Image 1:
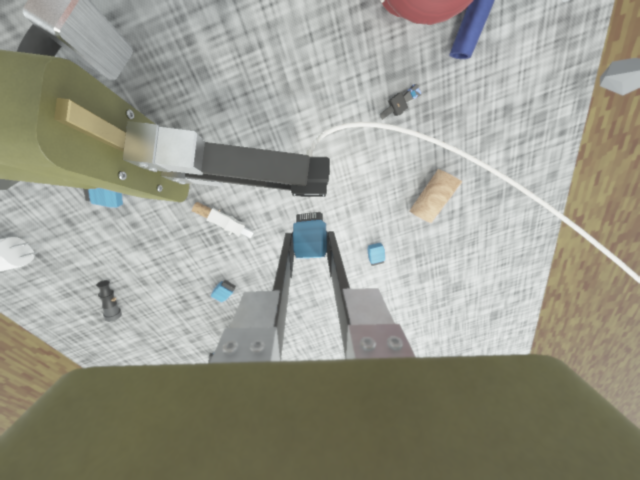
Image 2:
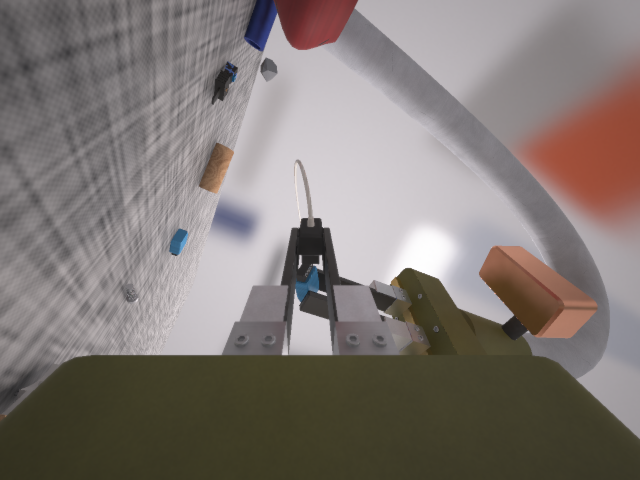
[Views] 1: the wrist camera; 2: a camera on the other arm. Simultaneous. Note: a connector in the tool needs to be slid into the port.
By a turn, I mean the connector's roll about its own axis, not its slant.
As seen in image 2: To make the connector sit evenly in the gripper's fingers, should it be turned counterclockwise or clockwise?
counterclockwise
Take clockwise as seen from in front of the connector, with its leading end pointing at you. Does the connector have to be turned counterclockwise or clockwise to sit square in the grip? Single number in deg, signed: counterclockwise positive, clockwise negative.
21
